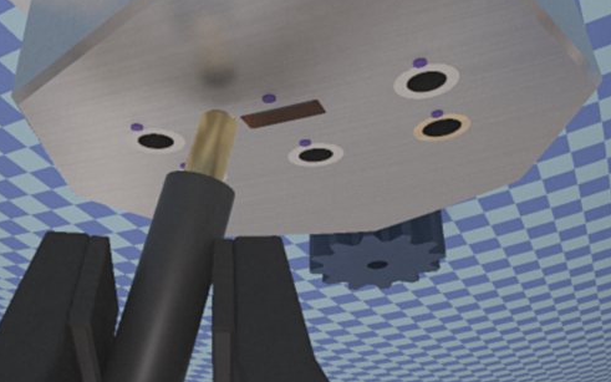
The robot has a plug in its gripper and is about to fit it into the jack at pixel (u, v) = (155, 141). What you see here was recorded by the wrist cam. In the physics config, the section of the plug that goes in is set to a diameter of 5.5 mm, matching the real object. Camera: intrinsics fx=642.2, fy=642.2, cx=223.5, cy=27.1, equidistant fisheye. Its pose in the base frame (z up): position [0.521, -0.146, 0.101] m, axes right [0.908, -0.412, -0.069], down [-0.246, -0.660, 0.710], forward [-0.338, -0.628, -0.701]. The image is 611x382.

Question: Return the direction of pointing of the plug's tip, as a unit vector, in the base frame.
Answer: [0.22, 0.05, -0.97]
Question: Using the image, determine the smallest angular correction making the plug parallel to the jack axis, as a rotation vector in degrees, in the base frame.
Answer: [6, 12, 2]
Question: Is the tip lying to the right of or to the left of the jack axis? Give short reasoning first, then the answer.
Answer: Tip at [220, 116], jack at [155, 141]
Gap along the axis ≈ 2.9 mm
Pushed straight in, it lands at [220, 98]
Its miss has a component of 63.3 px right
Scale that way ≈ 6.57 px/mm
Offset = 63.3 / 6.57 = 9.6 mm
=> Right
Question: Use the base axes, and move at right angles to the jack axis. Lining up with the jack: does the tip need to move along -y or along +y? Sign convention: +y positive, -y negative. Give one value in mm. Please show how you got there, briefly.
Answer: Move right ≈ -9.6 mm, along [0.88, -0.47, -0.08]
Move to the far side ≈ 14.8 mm, along [-0.48, -0.87, -0.15]
y: -9.6 × -0.47 + 14.8 × -0.87 = -8.4 mm
=> -8.4
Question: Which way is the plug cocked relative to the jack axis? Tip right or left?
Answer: Right
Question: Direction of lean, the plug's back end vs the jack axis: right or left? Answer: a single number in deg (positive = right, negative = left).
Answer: -14
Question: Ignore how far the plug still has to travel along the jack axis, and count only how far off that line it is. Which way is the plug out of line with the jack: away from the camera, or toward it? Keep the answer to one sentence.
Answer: It is out of line toward the camera.
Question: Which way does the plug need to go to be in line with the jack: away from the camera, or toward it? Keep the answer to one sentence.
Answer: It needs to go away from the camera.
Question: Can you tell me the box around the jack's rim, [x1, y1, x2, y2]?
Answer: [137, 133, 174, 149]
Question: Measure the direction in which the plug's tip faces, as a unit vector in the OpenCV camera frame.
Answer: [0.24, -0.78, 0.57]
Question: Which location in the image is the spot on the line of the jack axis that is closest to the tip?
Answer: [154, 157]
